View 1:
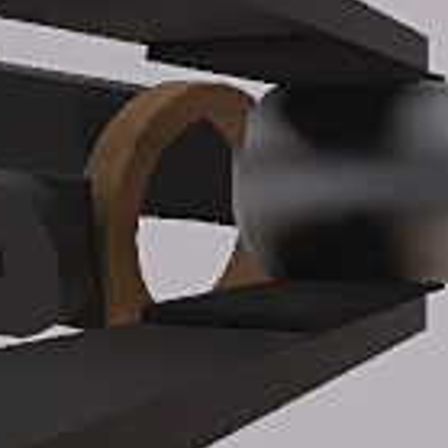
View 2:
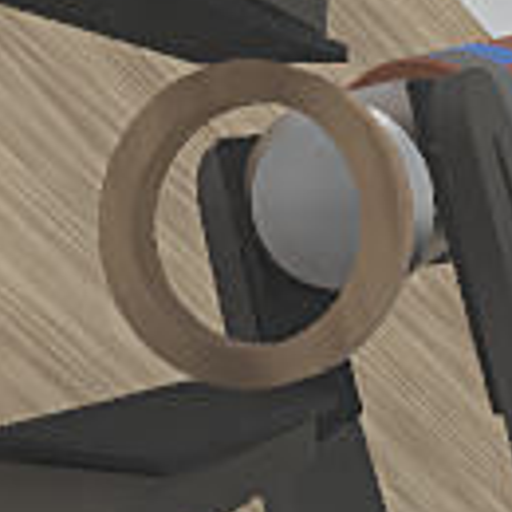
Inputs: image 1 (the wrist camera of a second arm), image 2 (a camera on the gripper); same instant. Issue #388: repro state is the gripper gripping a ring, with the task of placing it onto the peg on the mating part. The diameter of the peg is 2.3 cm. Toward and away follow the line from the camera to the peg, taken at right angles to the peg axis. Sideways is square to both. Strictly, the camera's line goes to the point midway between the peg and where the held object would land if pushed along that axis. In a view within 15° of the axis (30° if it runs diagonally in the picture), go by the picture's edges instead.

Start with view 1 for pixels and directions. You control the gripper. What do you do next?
Swing the ring's tail end 6 degrees down in the image and 11 degrees closer to the camera, pivoting on its leading end. Move the ring 4.5 mm up in the image. Then slide it straight on.

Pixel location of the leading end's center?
(212, 219)

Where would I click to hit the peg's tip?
(267, 182)

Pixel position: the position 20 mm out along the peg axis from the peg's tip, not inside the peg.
(117, 182)

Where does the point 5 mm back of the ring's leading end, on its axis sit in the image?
(180, 214)

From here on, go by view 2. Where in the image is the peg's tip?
(329, 205)

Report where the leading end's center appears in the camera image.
(263, 223)

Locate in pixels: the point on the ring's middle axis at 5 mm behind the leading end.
(243, 223)

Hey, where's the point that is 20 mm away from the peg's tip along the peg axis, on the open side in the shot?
(247, 244)

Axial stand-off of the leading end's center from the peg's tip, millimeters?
7.4 mm

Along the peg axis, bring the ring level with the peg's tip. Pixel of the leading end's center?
(292, 210)

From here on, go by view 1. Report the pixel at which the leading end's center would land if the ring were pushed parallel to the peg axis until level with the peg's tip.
(269, 219)

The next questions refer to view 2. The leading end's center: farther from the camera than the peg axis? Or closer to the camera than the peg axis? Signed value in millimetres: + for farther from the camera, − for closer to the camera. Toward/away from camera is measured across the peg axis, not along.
4.4

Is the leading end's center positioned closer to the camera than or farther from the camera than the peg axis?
Farther
